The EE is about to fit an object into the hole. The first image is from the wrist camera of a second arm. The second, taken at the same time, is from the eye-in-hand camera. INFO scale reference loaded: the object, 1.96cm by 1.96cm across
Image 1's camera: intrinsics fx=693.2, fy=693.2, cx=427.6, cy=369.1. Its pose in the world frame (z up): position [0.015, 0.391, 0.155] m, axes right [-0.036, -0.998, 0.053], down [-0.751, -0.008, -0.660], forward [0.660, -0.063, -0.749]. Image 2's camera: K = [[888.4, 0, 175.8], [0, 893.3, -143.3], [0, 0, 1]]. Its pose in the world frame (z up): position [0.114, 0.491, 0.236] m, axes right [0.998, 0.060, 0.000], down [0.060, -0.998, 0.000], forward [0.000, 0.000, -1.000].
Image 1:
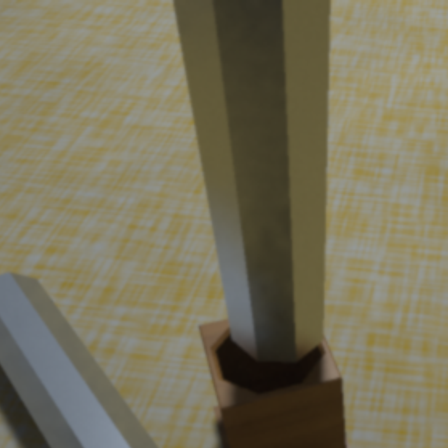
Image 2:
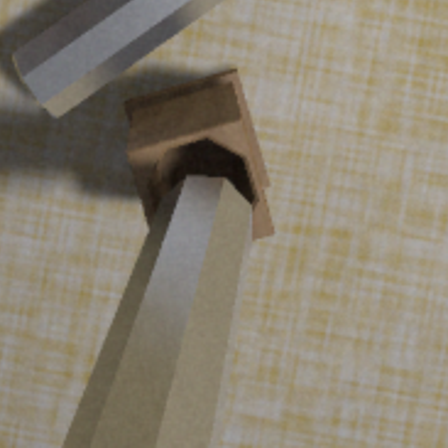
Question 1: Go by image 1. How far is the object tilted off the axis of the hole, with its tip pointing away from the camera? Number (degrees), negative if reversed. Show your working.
If it were straight, the object would be seen about 45° from end-on
It's seen about 36° from end-on
Its rear end leans 45 - 36 = 9° closer to the camera, so its tip points farther from the camera
=> 9
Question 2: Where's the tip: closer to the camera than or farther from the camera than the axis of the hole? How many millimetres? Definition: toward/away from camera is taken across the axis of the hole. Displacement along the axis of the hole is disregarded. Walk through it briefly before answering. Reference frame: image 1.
Image 1: tip at (278, 326), hole at (268, 350)
Image 2: tip at (206, 219), hole at (200, 193)
Let g be the gap along the axis, d the offset away from image 1's camera, and s the offset to the right in image 1
s ≈ 3.2 mm
In image 1 it looks 4.8 mm out along the axis: 0.69 g + 0.72 d - 0.01 s = 4.8
In image 2 it looks 0.9 mm across the axis (right is positive): 1.0 d + 0.09 s = 0.9
Solving: g = 6.4 mm, d = 0.6 mm
=> Farther, 0.6 mm
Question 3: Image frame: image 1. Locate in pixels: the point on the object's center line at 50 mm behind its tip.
(266, 148)
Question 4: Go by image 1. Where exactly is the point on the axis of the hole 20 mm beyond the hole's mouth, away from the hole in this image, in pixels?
(256, 284)
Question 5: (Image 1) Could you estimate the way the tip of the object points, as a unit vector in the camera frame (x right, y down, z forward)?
[-0.14, 0.53, 0.84]
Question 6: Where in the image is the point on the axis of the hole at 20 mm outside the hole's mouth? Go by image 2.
(203, 231)
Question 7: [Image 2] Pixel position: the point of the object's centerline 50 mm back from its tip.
(166, 365)
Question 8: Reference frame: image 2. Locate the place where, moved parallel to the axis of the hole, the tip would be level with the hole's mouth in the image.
(205, 207)
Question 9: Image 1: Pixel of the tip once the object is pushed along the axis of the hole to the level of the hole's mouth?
(281, 346)
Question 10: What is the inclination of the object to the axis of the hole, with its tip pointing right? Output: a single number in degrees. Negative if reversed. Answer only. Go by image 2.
10
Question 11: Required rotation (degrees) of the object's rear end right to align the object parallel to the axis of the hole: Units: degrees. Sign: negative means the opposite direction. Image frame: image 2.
10
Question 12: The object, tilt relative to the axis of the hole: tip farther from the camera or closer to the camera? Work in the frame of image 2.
Closer
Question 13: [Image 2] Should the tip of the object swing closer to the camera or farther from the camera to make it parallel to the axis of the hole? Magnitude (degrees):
Farther, 3°
